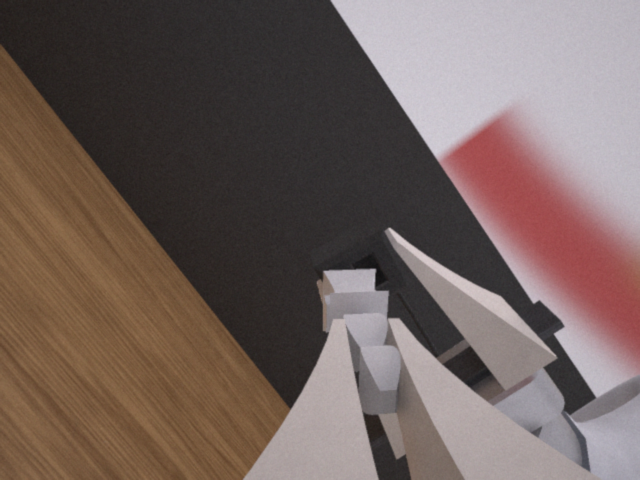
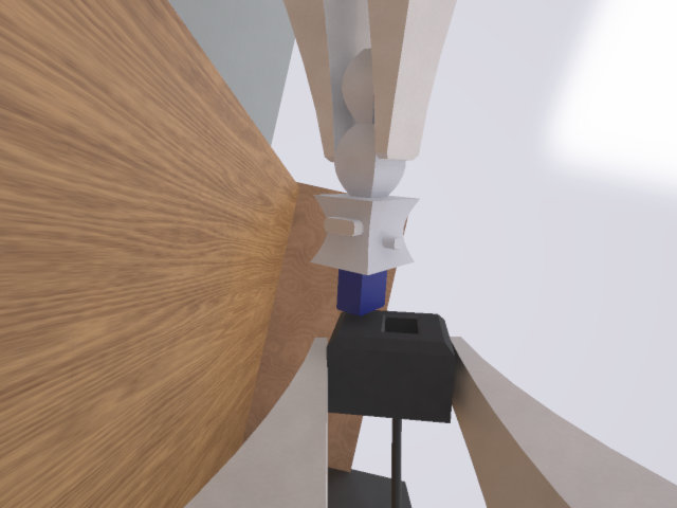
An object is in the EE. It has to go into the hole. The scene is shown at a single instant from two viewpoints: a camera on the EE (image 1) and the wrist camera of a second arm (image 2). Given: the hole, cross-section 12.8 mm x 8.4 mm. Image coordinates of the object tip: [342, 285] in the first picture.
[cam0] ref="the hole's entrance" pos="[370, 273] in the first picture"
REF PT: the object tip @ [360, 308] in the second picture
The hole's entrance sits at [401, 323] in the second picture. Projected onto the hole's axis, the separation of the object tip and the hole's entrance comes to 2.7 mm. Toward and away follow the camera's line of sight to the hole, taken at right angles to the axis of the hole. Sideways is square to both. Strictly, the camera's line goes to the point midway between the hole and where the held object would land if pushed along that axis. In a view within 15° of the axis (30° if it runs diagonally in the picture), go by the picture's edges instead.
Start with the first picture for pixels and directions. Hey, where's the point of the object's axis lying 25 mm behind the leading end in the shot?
[355, 318]

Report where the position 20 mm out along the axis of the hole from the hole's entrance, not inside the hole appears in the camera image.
[381, 298]

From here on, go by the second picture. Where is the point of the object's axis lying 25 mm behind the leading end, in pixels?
[367, 213]

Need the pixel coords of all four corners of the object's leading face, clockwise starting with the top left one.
[337, 309], [362, 301], [383, 306], [359, 316]

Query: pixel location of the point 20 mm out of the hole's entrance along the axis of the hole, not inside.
[405, 246]

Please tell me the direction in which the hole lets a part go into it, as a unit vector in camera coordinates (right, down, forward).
[-0.02, 0.98, 0.18]

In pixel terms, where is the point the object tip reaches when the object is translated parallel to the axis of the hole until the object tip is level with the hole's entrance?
[360, 317]

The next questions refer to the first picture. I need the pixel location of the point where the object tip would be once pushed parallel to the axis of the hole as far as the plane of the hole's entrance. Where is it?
[341, 282]

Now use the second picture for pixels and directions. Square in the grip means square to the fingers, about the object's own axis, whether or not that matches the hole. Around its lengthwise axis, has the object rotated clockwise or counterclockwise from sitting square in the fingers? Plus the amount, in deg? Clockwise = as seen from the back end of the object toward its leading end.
0°

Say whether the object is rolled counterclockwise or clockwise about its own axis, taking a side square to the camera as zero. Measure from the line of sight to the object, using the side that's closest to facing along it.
Clockwise

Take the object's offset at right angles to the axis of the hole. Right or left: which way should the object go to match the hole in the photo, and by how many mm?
Right, 10.6 mm

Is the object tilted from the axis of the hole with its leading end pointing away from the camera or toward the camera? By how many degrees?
0°

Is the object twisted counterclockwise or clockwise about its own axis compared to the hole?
Clockwise

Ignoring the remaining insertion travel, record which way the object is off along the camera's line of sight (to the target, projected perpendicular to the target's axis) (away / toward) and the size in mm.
Away, 2.7 mm

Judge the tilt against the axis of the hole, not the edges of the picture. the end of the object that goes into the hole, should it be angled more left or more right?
right

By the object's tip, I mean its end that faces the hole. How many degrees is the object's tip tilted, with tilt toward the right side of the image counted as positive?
-2°

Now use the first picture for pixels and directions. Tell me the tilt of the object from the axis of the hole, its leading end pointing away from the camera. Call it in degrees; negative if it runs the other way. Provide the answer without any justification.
0

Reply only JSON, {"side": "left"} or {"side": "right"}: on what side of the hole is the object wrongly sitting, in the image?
{"side": "left"}
